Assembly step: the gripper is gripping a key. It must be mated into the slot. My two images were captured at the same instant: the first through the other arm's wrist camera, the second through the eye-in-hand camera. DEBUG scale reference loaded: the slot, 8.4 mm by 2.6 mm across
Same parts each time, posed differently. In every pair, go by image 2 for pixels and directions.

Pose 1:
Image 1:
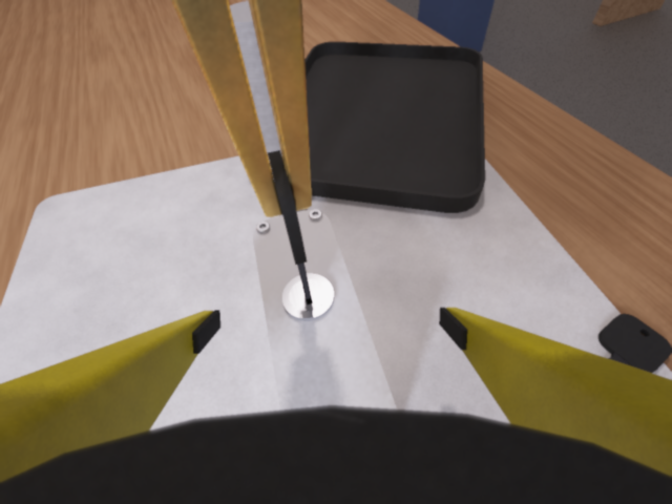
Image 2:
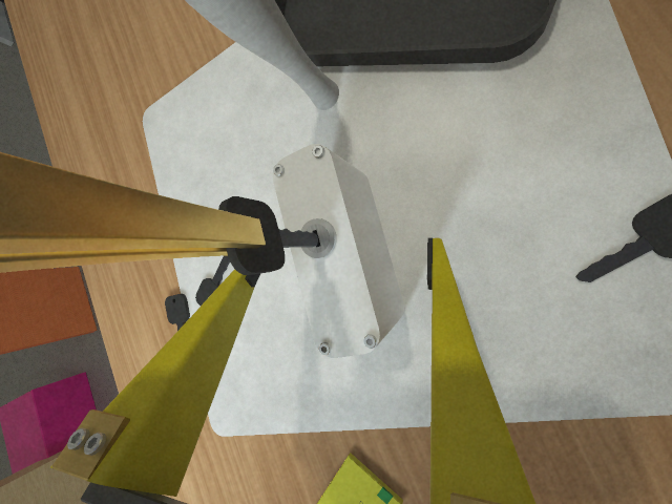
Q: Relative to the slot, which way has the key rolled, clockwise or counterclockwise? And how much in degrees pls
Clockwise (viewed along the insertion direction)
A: 0°

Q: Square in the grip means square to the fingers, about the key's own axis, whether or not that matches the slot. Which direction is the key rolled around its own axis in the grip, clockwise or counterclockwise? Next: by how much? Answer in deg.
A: clockwise, 1°

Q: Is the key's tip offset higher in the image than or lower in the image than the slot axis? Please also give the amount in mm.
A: higher, 0.1 mm

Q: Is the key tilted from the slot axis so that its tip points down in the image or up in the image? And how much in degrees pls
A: 0°
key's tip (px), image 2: (315, 238)
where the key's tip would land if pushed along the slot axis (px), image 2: (316, 238)

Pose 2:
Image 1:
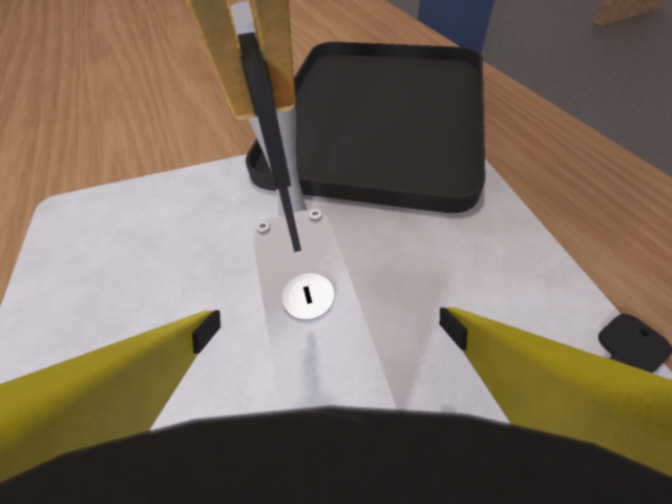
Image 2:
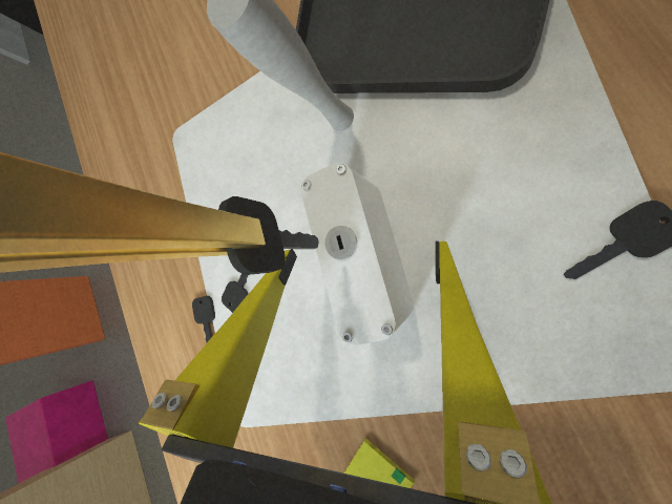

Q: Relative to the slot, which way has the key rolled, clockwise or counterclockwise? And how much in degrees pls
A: 0°

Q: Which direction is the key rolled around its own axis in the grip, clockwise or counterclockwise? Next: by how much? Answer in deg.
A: 0°

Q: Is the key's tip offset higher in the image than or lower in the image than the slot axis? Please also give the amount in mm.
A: 0.0 mm

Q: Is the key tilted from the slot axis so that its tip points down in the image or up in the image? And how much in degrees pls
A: 0°
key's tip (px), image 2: (316, 240)
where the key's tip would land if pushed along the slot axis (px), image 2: (339, 242)

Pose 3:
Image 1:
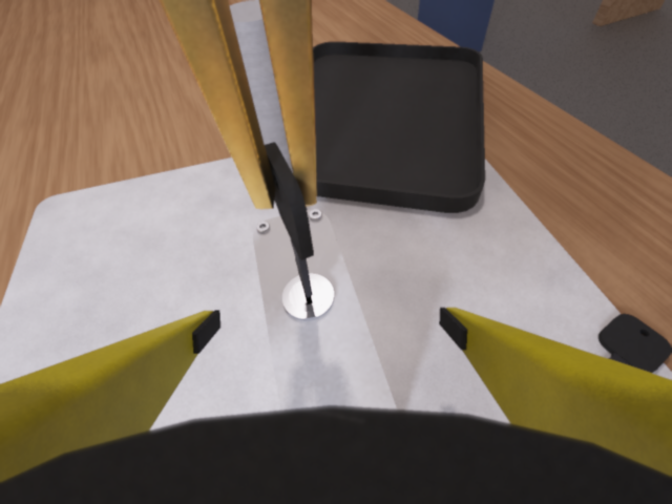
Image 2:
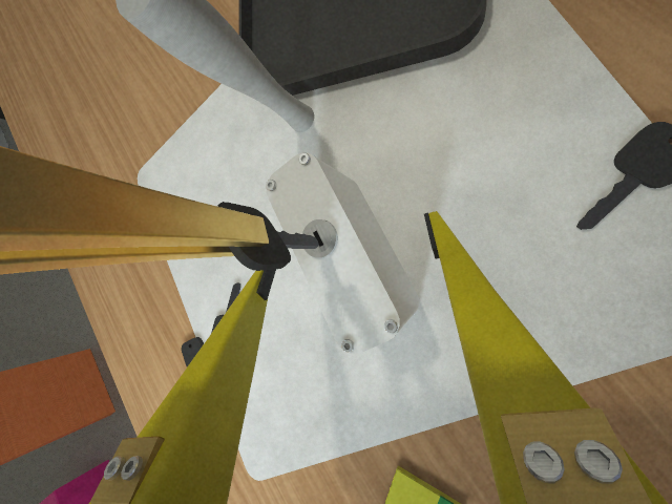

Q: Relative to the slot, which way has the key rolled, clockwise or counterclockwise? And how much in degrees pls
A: counterclockwise, 8°

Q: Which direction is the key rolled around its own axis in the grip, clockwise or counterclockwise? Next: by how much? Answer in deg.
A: counterclockwise, 20°

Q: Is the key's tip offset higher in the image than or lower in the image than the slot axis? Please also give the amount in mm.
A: lower, 1.3 mm

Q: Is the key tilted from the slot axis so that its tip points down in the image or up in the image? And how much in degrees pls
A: 0°
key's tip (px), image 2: (315, 241)
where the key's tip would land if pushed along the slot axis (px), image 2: (319, 241)

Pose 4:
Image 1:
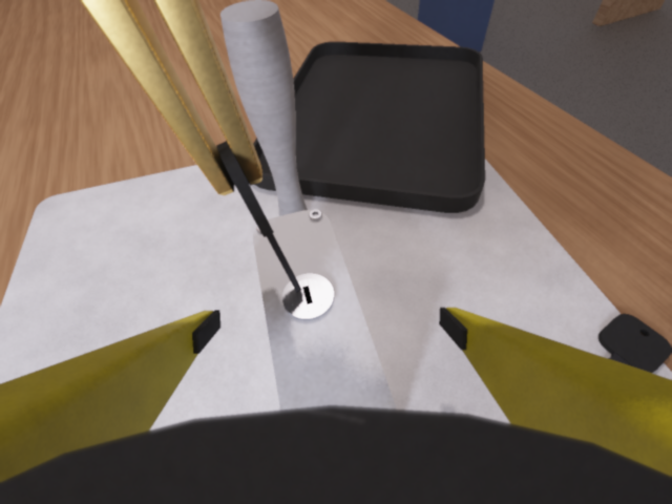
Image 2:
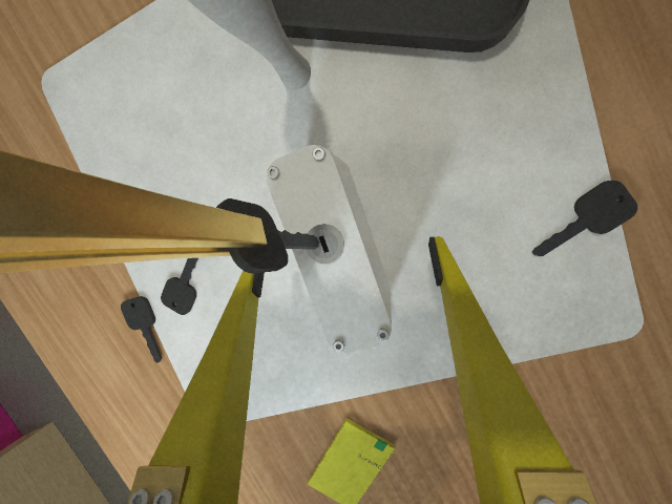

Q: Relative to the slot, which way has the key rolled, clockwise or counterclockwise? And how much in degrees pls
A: counterclockwise, 10°

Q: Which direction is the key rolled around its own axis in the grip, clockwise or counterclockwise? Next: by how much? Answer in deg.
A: counterclockwise, 10°

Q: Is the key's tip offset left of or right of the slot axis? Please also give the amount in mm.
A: left, 3.6 mm

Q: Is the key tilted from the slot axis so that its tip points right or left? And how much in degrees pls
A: right, 15°
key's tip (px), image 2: (316, 240)
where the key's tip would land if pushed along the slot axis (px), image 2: (316, 240)

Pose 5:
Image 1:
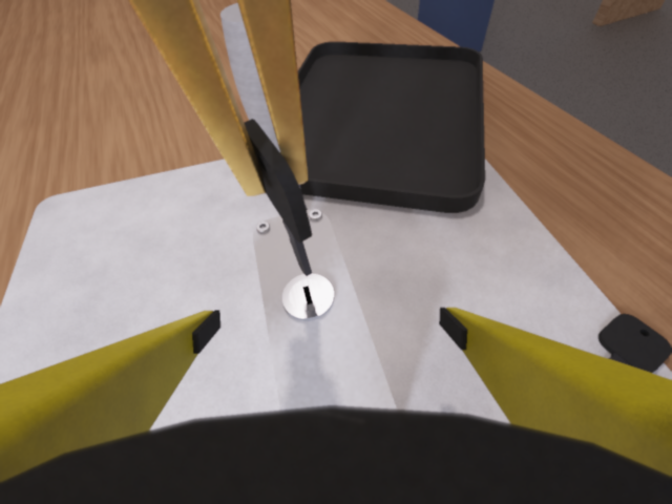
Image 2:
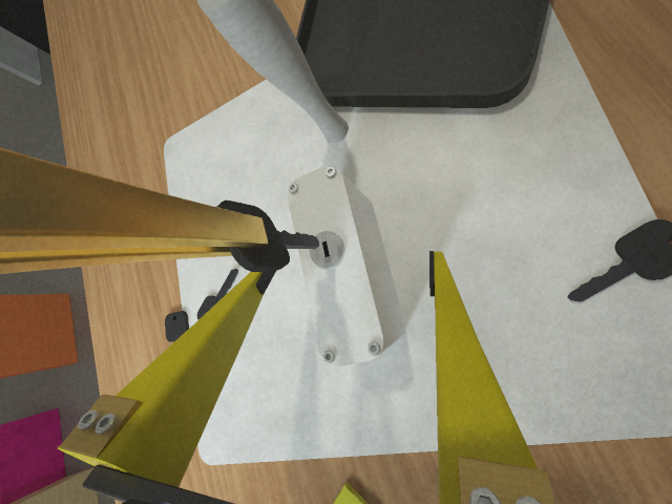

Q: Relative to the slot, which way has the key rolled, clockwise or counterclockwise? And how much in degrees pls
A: counterclockwise, 16°

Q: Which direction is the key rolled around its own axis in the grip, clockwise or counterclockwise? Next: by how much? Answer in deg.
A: counterclockwise, 16°

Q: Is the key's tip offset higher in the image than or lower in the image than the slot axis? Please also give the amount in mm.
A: higher, 2.6 mm

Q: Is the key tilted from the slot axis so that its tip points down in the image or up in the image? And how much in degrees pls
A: up, 7°
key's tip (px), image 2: (316, 240)
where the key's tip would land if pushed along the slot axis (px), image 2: (326, 244)

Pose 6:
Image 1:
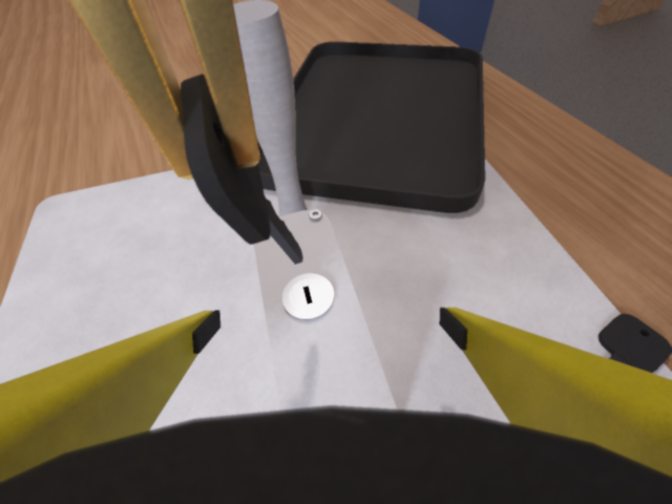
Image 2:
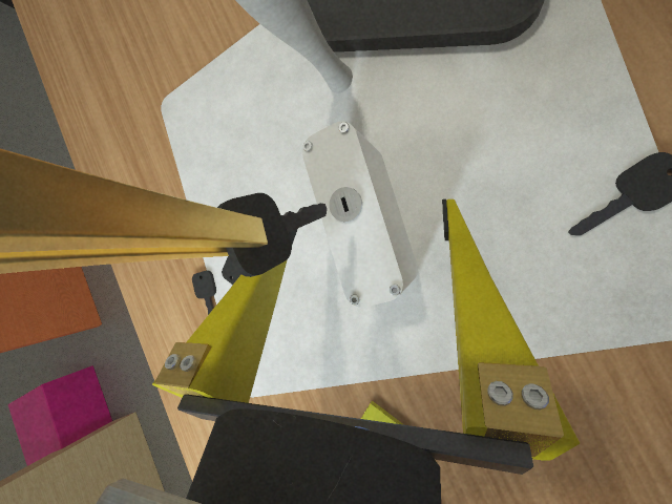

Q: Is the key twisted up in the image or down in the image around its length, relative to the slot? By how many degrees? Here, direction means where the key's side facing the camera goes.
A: down, 3°

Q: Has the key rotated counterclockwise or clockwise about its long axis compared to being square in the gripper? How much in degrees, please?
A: clockwise, 2°

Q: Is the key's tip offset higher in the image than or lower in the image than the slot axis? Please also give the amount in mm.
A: lower, 3.2 mm

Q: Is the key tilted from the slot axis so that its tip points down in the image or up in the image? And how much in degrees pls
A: up, 16°
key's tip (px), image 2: (324, 207)
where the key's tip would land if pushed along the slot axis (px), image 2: (346, 210)
